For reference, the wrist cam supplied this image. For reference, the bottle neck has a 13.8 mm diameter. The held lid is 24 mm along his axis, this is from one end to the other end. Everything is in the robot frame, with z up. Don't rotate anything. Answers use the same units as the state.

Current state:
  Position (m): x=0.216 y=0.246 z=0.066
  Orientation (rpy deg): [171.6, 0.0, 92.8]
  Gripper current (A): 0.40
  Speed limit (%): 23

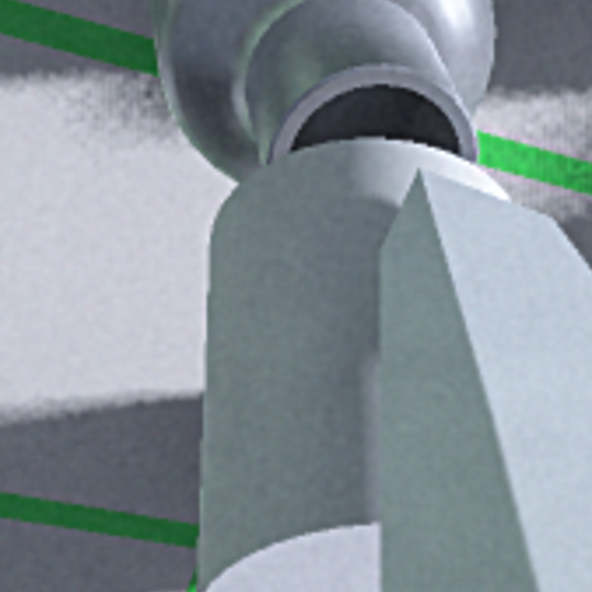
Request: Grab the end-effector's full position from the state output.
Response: x=0.216 y=0.246 z=0.066
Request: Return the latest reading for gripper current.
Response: 0.40 A
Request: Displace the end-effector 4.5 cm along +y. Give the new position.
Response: x=0.216 y=0.291 z=0.066
